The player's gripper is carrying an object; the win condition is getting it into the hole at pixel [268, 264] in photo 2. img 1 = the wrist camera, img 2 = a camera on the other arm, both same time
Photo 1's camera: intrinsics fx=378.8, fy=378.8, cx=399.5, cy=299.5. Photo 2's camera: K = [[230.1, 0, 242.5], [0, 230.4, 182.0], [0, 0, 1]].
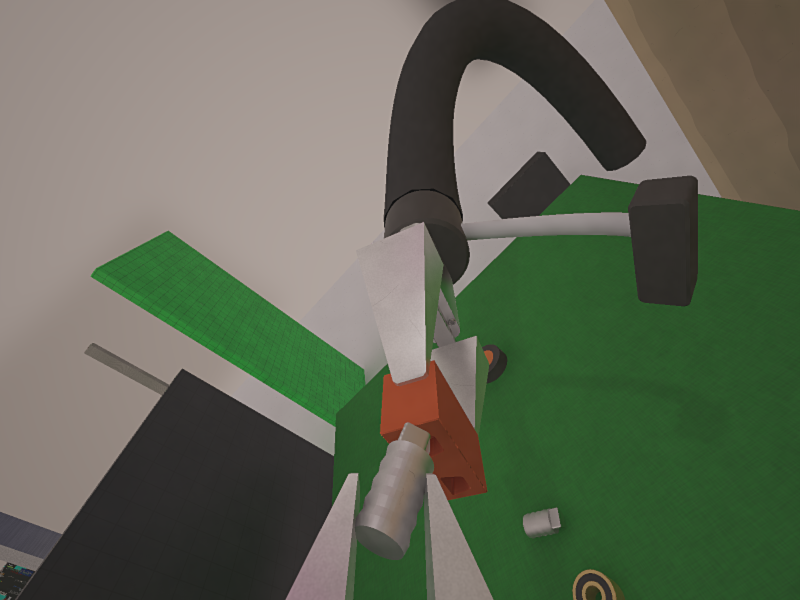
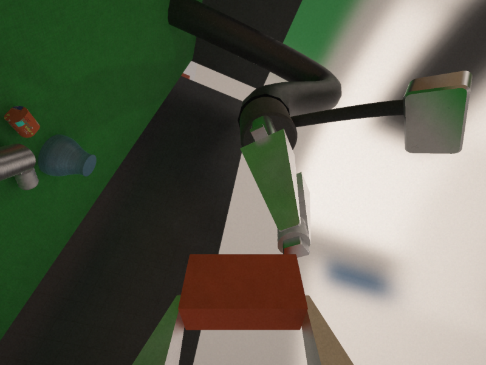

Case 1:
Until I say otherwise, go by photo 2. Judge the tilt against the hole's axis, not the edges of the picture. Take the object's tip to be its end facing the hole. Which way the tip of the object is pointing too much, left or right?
It points too much to the left.
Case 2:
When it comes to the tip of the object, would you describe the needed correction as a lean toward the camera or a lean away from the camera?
Away
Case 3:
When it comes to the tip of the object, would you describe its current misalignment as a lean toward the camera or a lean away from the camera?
Toward
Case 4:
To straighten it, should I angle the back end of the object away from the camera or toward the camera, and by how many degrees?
Toward the camera, 20 degrees
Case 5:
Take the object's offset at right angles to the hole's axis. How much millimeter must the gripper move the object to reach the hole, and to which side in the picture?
17 mm to the left
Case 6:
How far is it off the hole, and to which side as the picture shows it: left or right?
17 mm to the right
